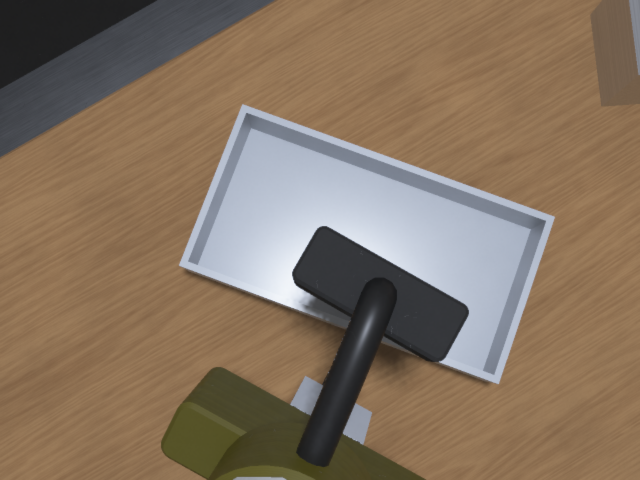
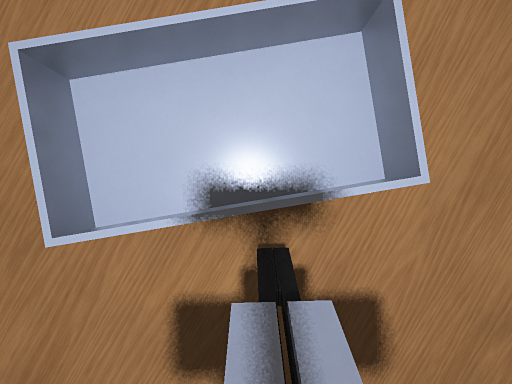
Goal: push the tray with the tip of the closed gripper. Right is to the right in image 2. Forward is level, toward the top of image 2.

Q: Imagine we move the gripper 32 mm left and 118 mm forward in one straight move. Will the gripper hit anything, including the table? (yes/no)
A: yes

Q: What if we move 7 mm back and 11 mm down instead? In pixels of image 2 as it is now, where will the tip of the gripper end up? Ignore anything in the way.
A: (271, 260)
